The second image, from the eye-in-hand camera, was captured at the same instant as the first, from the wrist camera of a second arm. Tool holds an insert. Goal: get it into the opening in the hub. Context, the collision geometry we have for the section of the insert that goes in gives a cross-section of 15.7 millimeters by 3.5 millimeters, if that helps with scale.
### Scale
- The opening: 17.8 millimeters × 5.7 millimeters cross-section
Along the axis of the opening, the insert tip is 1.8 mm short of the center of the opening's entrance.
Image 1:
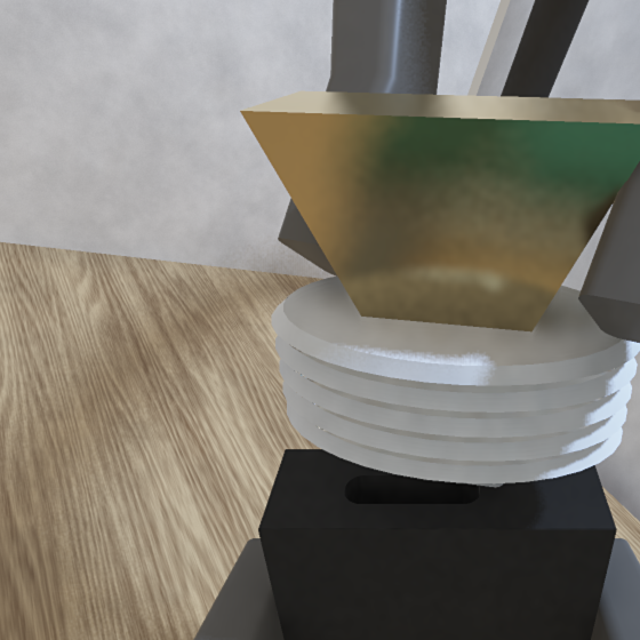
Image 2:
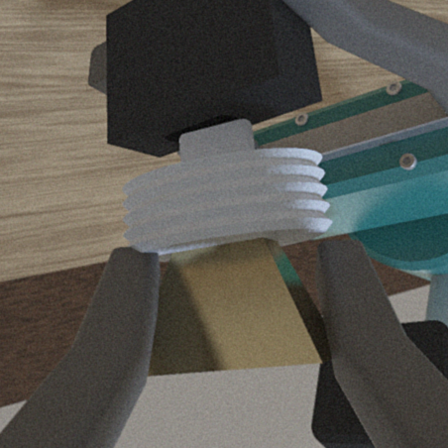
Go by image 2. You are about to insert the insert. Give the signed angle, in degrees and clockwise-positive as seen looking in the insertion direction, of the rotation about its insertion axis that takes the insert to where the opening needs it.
-12°
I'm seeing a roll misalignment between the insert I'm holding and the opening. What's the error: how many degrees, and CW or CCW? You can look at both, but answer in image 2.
12° CW
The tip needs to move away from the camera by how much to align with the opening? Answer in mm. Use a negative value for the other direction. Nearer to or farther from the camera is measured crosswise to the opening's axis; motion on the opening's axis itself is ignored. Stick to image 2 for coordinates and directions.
+3.9
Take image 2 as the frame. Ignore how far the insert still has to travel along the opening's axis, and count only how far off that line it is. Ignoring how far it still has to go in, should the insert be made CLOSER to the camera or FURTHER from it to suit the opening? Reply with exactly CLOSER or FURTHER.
FURTHER
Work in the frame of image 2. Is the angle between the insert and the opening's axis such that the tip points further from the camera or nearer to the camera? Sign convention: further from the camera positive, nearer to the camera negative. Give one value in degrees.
0
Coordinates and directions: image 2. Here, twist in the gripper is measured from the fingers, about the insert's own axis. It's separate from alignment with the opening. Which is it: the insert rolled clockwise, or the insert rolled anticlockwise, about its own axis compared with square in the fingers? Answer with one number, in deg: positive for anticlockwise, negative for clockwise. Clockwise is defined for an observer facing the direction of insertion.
+25
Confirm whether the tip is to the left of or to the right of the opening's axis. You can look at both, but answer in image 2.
Right
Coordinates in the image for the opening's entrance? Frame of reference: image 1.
(412, 489)
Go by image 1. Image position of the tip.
(448, 472)
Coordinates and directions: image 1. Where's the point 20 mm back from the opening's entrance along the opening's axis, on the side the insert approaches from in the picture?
(408, 356)
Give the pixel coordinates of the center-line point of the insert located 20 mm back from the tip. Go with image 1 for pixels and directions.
(450, 337)
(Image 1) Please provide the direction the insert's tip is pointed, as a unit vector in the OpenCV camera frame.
[0.00, 0.82, 0.57]
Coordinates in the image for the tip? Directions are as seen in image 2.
(214, 129)
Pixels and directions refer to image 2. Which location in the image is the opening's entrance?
(200, 129)
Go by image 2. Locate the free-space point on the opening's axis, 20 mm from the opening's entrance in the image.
(207, 224)
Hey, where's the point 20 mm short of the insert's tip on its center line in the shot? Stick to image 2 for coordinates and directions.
(223, 228)
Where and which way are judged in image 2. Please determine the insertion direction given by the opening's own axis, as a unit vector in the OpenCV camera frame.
[-0.10, -0.93, 0.36]
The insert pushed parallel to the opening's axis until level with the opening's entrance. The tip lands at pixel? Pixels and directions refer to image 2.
(214, 121)
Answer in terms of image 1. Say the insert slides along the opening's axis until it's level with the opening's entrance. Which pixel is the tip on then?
(448, 482)
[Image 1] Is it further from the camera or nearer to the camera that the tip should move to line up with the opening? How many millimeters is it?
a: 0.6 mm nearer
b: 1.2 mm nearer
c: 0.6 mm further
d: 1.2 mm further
b
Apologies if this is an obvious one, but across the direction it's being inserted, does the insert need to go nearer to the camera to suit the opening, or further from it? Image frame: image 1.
nearer
